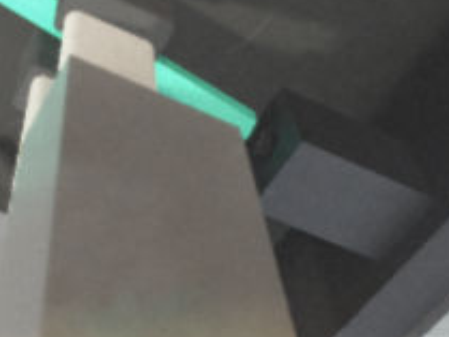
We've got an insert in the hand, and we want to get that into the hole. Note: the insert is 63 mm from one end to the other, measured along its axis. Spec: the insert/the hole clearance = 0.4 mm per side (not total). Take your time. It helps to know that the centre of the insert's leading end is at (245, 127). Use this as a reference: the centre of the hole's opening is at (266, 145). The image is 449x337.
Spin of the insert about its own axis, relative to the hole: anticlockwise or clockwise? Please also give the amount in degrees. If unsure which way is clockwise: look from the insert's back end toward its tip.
Hard to tell from this view: probably between 20 degrees clockwise and 8 degrees anticlockwise. A closer look or another angle would help.
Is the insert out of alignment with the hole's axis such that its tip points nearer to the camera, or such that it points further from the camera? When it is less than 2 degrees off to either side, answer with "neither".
neither
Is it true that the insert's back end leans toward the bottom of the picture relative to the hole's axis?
no
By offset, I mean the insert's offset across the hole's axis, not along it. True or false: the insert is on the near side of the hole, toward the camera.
False
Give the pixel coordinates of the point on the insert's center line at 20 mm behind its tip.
(162, 77)
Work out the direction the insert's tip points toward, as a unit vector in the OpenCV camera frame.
[0.84, 0.50, 0.18]
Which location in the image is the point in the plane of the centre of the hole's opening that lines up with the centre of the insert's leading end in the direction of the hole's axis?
(262, 135)
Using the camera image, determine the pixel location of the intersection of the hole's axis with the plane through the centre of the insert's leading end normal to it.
(248, 138)
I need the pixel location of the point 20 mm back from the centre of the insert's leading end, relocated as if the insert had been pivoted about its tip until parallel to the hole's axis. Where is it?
(156, 89)
